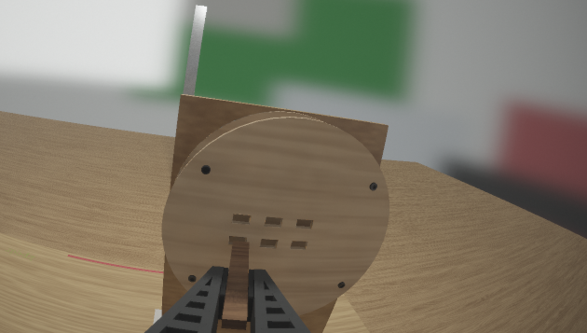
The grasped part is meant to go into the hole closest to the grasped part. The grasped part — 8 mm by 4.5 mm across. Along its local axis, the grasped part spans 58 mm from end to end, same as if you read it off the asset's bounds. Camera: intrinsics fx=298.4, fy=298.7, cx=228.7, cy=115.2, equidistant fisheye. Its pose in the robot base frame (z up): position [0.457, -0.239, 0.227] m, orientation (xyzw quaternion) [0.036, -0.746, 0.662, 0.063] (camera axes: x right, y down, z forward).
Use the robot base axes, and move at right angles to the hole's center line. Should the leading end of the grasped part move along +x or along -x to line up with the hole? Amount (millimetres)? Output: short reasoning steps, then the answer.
Move right ≈ -1.3 mm, along [-0.97, 0.00, 0.25]
Move to the far side ≈ -2.3 mm, along [-0.25, 0.00, -0.97]
x: -1.3 × -0.97 + -2.3 × -0.25 = 1.8 mm
=> +x, 1.8 mm
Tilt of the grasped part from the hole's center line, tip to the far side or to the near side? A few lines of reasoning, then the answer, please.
If it were straight, the grasped part would be seen about 32° from end-on
It's seen about 28° from end-on
Its rear end leans 32 - 28 = 4° to the near side, so its tip points to the far side
=> Far side
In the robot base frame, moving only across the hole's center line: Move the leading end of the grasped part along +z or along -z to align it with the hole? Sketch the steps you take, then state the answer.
Move right ≈ -1.3 mm, along [-0.97, 0.00, 0.25]
Move to the far side ≈ -2.3 mm, along [-0.25, 0.00, -0.97]
z: -1.3 × 0.25 + -2.3 × -0.97 = 1.9 mm
=> +z
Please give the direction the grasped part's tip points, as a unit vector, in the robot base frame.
[-0.11, -0.99, -0.05]
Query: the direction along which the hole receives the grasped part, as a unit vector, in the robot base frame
[0.00, -1.00, 0.00]
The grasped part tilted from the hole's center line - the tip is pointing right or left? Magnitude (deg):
Right, 5°
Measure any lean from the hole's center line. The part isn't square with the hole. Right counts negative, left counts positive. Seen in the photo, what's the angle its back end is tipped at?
5°
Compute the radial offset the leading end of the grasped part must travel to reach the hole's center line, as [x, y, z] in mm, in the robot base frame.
[1.8, 0.0, 1.9]
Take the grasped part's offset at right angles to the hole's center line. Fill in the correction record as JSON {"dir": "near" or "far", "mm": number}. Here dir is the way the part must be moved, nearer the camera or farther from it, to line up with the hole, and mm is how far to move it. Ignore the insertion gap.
{"dir": "near", "mm": 2.3}
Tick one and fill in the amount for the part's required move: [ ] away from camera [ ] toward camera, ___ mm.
Toward camera, 2.3 mm
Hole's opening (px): (237, 241)
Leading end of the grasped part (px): (240, 245)
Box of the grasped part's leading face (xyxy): [232, 240, 249, 249]
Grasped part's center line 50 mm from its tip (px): (235, 310)
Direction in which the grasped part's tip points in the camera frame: [0.07, -0.06, 1.00]
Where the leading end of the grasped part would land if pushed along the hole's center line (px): (240, 244)
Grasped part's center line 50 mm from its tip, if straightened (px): (249, 316)
